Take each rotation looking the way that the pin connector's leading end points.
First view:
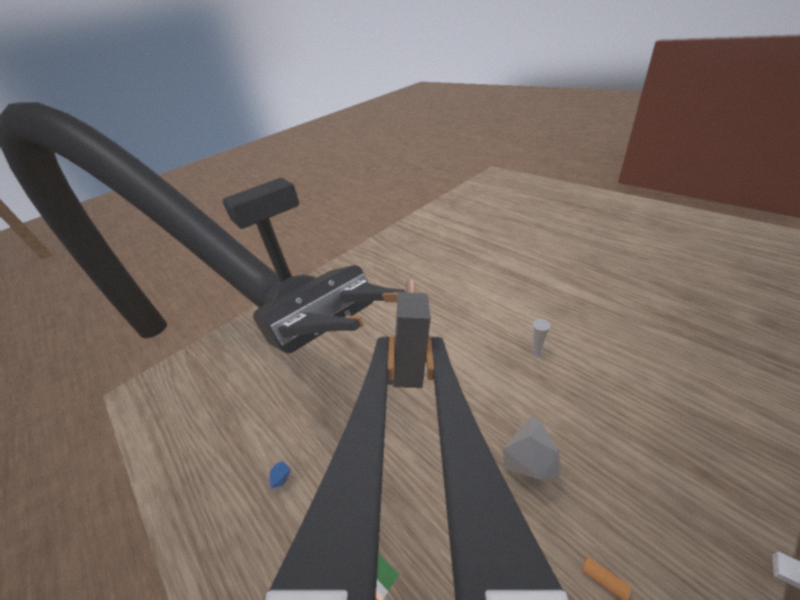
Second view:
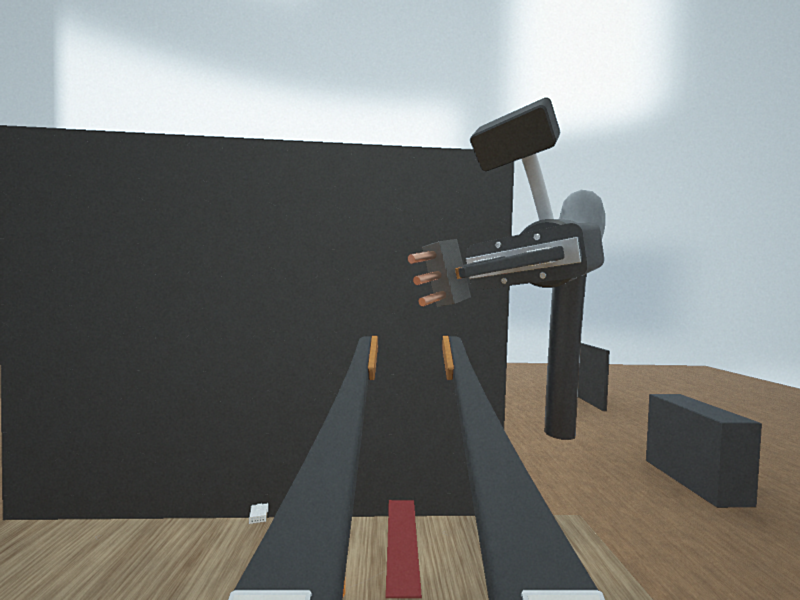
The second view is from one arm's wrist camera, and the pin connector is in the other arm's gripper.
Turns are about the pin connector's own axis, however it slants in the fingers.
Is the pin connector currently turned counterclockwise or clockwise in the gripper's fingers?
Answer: Clockwise

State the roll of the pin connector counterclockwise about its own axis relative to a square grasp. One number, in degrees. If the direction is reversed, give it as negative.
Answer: -4

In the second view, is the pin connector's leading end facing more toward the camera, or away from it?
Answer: Toward
